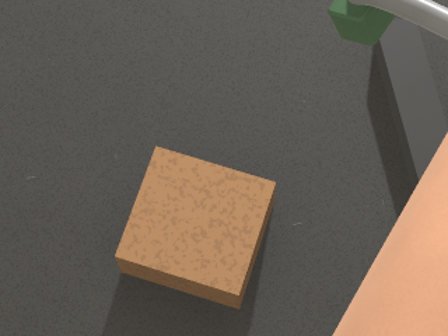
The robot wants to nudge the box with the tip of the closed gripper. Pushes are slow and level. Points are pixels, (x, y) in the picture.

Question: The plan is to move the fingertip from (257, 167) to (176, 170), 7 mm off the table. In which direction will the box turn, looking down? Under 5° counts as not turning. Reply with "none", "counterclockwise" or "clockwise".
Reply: counterclockwise
